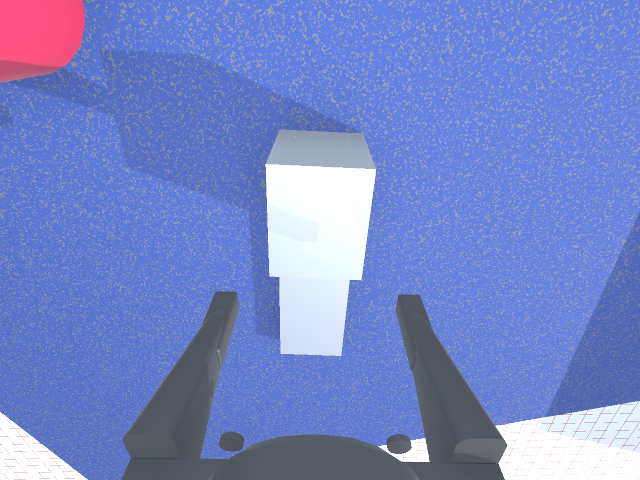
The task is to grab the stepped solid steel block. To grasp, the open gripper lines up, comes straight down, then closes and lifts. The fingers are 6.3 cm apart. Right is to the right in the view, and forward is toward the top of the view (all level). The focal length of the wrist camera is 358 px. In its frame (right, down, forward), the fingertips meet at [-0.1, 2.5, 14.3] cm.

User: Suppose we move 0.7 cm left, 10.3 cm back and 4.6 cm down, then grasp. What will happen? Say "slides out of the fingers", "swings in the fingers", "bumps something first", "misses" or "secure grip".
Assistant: misses

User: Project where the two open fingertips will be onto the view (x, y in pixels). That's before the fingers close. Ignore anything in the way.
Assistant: [260, 374] and [356, 375]

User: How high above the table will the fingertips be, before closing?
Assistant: 3.5 cm

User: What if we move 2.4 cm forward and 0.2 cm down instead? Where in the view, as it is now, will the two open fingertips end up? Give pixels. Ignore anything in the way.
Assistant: [232, 245] and [402, 248]

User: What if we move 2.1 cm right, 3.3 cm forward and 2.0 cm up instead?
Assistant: [281, 261] and [488, 264]
